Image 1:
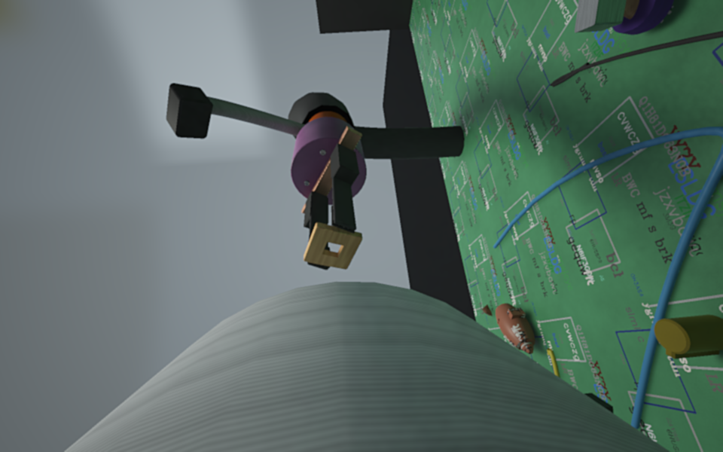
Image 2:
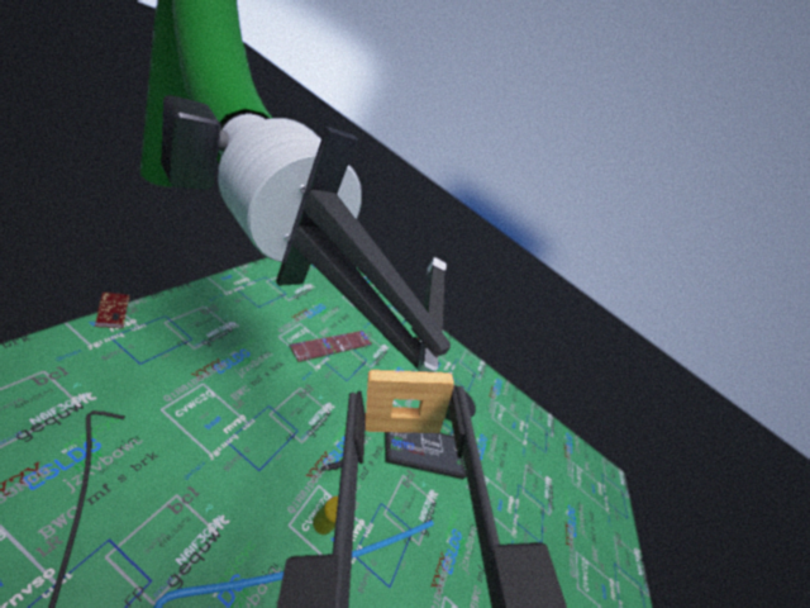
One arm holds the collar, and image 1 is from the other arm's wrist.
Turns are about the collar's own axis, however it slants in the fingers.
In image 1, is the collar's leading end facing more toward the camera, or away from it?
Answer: toward
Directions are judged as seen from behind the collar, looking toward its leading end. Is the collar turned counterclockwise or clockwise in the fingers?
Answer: clockwise
